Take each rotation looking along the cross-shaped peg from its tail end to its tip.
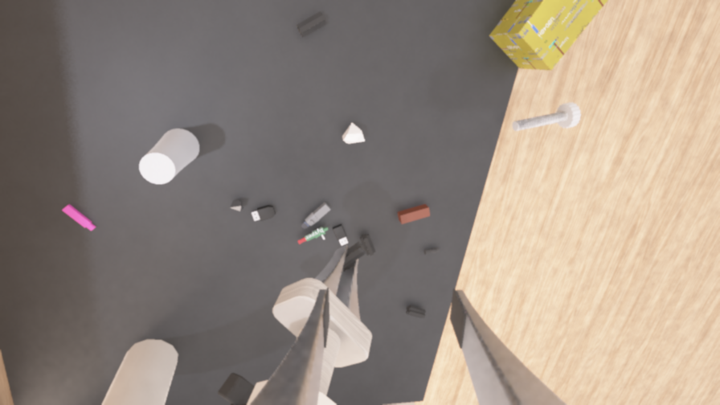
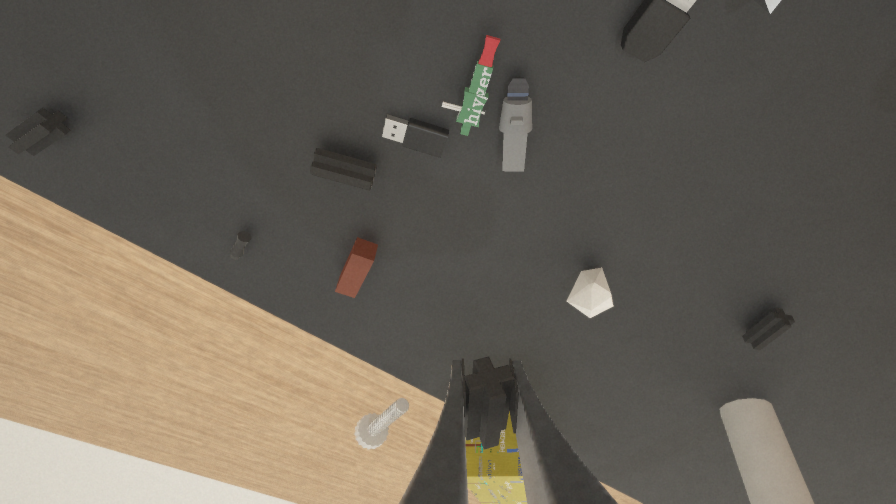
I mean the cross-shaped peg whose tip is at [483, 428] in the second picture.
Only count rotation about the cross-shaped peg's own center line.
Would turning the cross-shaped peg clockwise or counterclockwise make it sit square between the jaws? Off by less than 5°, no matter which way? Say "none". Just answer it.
Clockwise

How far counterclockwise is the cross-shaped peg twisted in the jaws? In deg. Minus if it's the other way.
17
